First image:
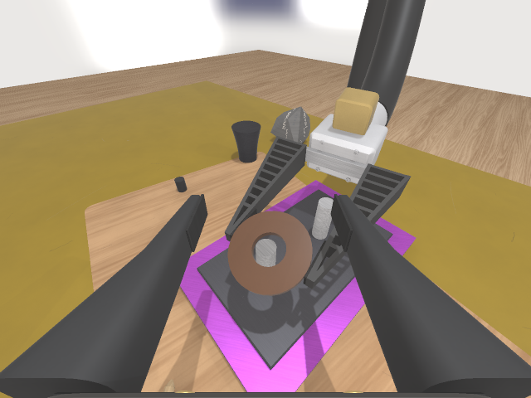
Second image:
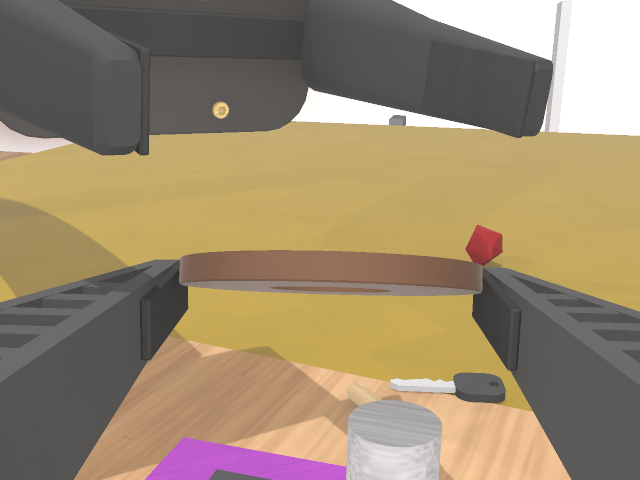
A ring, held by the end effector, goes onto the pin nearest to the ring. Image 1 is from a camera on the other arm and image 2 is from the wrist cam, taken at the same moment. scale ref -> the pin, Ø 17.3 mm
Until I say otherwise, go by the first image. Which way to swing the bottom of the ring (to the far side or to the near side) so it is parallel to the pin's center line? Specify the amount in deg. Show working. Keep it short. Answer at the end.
Bottom at (270, 251)
10 mm back along its center line: (267, 246)
If it were straight, that would be at (270, 242)
The difference has a component of 3.7 px to the near side
At about 1.22 px/mm, that's 3.7 / 1.22 = 3.0 mm
Its rear end leans asin(3.0 / 10) = 17° that way, so its bottom points to the far side
=> 17 deg to the near side
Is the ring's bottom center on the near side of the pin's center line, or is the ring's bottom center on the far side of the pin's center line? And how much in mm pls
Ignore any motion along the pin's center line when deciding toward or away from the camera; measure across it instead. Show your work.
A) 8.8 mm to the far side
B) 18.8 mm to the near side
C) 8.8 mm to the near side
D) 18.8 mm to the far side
The first image: bottom at (270, 251), pin at (266, 247)
The second image: bottom at (330, 289), pin at (394, 422)
Let g be the gap along the axis, d the offset away from the first image's camera, and s the offset to the right in the first image
s ≈ 3.1 mm
In the first image it looks -2.8 mm out along the axis: 0.6 g + 0.8 d - 0.01 s = -2.8
In the second image it looks 24.2 mm out along the axis: 0.88 g - 0.38 d - 0.3 s = 24.2
Solving: g = 20.4 mm, d = -18.8 mm
=> B
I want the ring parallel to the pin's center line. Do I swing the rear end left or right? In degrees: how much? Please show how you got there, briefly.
Bottom at (270, 251)
10 mm back along its center line: (267, 246)
If it were straight, that would be at (270, 242)
The difference has a component of 2.9 px left
At about 1.51 px/mm, that's 2.9 / 1.51 = 1.9 mm
Its rear end leans asin(1.9 / 10) = 11° that way, so its bottom points right
=> 11 deg right
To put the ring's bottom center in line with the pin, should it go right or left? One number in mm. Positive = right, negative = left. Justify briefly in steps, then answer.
Bottom at (270, 251), pin at (266, 247)
Gap along the axis ≈ 20.6 mm
Pushed straight on, it lands at (269, 267)
Its miss has a component of 3.9 px right
Scale that way ≈ 1.27 px/mm
Offset = 3.9 / 1.27 = 3.1 mm
=> -3.1
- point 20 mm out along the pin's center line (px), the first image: (266, 231)
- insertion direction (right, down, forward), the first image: [-0.02, 0.74, 0.67]
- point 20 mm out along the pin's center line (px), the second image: (400, 320)
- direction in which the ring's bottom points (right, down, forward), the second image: [-0.03, 0.99, -0.11]
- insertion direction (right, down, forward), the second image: [-0.02, 0.97, 0.26]
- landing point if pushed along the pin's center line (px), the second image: (327, 385)
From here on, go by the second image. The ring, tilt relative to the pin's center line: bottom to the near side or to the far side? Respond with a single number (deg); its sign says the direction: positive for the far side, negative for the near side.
-21
